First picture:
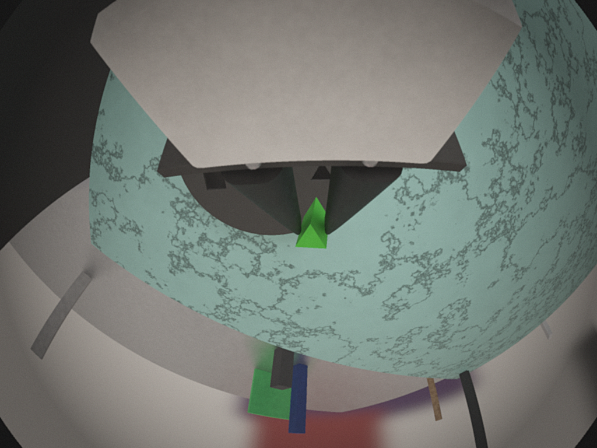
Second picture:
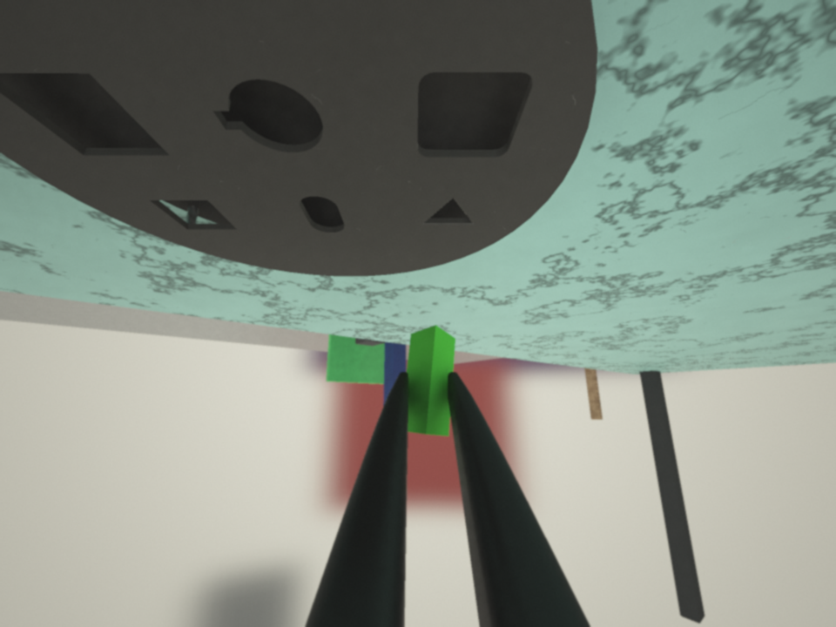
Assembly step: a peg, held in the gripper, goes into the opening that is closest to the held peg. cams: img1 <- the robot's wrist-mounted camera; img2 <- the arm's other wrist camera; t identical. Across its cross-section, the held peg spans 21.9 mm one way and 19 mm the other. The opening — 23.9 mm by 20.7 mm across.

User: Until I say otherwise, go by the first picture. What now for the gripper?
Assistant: Swing the peg's back end 6° to the right and 4° away from the viewer, pivoting on its tip. Shift the peg 8.4 mm to the right and 12.5 mm toward the viewer. Then guide it straight in.
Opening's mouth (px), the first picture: (322, 174)
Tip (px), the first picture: (316, 210)
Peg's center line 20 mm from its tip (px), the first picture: (314, 222)
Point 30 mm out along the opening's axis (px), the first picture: (323, 185)
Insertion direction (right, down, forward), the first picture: [0.05, -0.55, 0.83]
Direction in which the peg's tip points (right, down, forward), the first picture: [0.16, -0.50, 0.85]
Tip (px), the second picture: (433, 332)
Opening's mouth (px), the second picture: (449, 216)
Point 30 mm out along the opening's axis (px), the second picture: (451, 276)
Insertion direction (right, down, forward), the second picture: [0.00, -0.97, 0.25]
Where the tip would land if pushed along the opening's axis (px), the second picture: (432, 230)
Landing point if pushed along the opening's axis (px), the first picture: (315, 185)
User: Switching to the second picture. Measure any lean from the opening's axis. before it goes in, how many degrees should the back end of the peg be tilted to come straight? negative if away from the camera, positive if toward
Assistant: -4°
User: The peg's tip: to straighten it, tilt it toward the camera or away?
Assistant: Toward, by 4°.
